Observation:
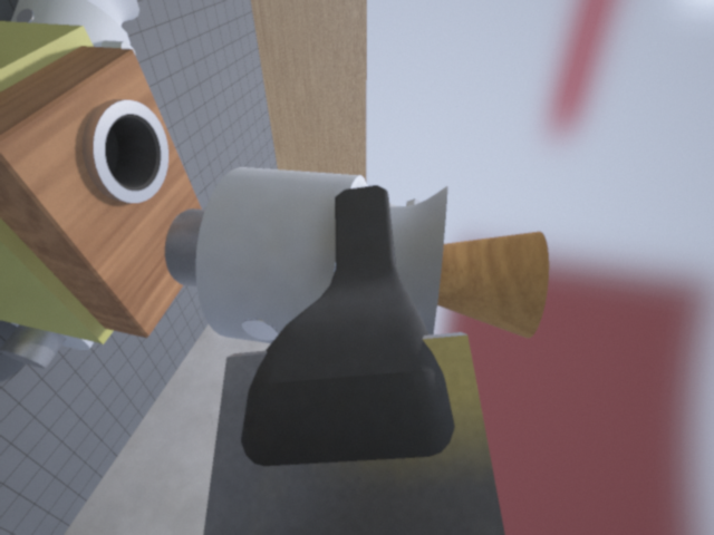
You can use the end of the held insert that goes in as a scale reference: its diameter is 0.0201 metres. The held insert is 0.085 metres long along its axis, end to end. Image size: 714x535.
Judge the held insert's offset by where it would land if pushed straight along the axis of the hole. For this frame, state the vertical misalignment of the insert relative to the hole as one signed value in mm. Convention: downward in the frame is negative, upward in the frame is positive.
-23.5 mm

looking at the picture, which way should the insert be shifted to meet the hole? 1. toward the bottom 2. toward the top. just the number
2

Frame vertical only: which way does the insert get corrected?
Toward the top

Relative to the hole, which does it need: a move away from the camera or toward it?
away

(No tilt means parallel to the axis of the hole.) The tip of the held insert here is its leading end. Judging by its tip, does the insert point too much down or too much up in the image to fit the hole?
down

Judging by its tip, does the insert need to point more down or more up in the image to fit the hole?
up

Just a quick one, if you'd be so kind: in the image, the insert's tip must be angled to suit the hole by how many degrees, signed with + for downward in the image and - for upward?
-3°

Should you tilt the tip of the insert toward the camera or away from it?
away

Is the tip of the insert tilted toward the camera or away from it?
toward

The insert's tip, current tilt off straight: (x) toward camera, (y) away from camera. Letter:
x
